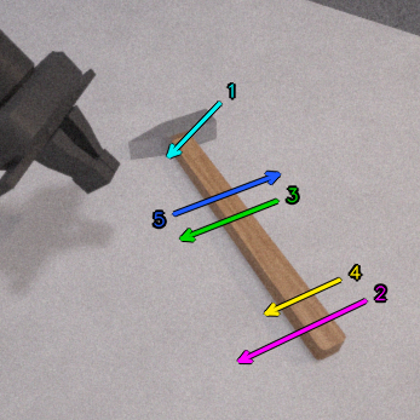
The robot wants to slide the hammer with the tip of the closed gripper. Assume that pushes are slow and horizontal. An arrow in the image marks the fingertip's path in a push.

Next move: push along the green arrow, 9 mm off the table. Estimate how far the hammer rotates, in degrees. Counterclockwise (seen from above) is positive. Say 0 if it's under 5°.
-38
